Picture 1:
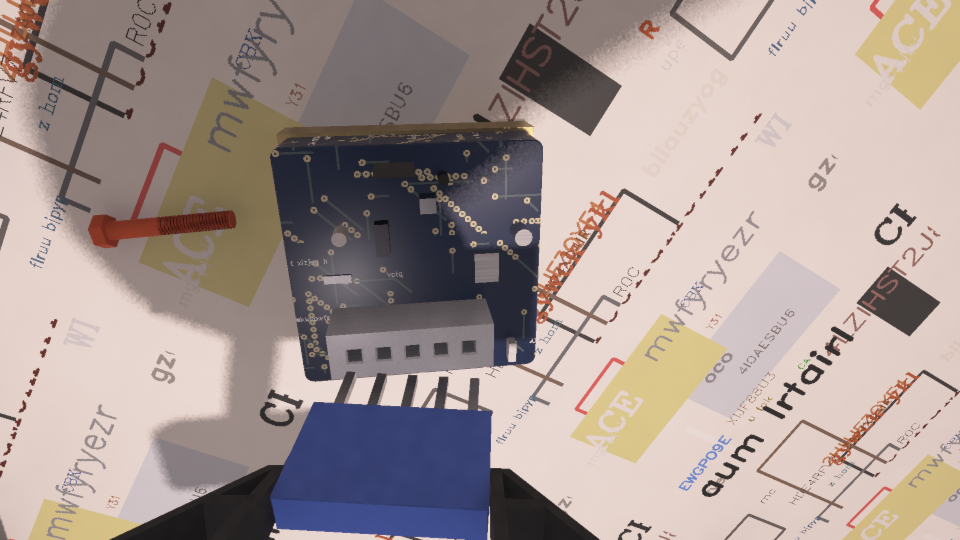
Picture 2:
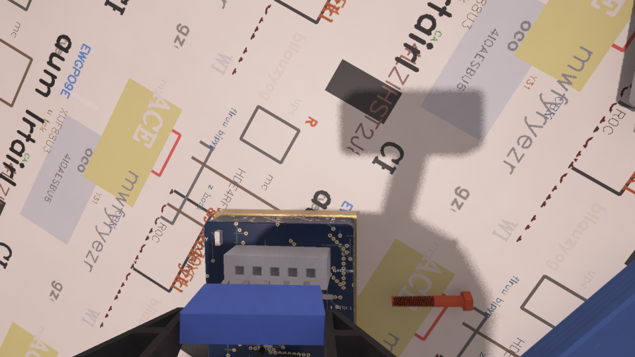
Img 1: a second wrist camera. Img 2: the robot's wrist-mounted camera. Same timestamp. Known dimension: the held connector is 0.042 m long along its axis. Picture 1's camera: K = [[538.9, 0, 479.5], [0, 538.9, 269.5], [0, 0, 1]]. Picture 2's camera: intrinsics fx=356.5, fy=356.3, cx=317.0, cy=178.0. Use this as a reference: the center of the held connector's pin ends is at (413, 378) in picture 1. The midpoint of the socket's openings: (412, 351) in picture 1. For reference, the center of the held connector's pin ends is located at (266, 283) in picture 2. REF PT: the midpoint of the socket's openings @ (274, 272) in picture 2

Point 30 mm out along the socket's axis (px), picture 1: (415, 420)
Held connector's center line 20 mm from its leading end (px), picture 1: (399, 435)
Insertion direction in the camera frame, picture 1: [-0.14, -0.39, 0.91]
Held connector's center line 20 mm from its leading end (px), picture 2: (261, 301)
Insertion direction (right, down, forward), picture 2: [0.13, -0.09, 0.99]
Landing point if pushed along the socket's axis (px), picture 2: (274, 272)
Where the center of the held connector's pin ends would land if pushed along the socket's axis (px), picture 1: (412, 352)
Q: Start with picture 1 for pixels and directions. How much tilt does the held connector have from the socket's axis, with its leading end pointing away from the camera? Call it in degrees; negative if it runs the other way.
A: -4
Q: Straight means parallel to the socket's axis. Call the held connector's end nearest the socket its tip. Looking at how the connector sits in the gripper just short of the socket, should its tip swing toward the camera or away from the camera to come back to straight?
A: Its tip should swing 4° away from the camera.
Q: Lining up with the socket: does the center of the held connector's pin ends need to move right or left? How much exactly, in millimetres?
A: 0 mm
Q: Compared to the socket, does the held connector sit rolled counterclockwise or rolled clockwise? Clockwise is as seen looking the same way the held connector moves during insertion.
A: Clockwise
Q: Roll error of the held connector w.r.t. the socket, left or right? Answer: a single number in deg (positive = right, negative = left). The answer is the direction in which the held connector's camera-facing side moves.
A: 2
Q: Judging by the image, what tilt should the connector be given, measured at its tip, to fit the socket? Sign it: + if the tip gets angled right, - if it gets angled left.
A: -10°
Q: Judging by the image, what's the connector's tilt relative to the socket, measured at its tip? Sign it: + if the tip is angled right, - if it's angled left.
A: 10°
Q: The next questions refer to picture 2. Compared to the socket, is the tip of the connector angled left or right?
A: Left.
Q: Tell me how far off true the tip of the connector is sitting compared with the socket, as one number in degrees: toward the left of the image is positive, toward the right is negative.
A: 10°
